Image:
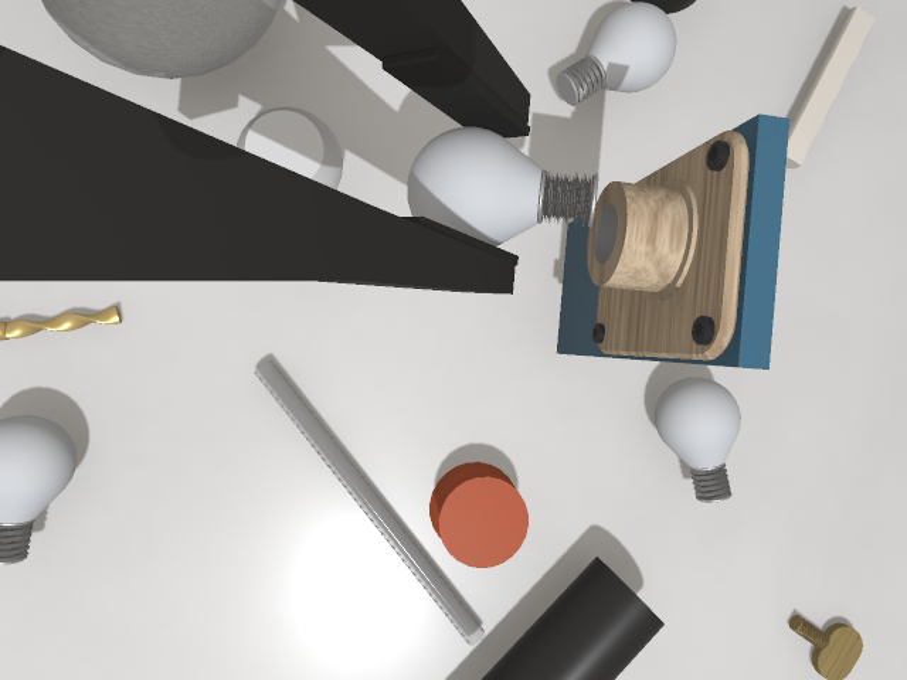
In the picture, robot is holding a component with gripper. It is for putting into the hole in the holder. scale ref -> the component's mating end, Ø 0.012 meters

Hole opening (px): [605, 234]
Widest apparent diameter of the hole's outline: 62 px
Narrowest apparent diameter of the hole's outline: 21 px
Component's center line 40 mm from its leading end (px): [415, 187]
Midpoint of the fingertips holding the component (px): [500, 197]
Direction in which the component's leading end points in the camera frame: [0.98, 0.11, -0.14]
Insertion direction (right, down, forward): [0.99, 0.09, 0.14]
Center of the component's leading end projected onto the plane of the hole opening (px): [607, 202]
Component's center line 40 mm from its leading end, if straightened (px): [411, 177]

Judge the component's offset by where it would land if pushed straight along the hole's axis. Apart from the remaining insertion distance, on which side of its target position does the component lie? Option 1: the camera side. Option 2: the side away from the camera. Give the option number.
2

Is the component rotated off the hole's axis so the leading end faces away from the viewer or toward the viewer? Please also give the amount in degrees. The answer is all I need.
Toward, 16°

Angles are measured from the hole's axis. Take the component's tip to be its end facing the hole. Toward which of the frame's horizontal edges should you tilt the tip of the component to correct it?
Toward the bottom edge

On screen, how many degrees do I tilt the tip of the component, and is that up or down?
3°, down
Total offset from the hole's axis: 7.0 mm
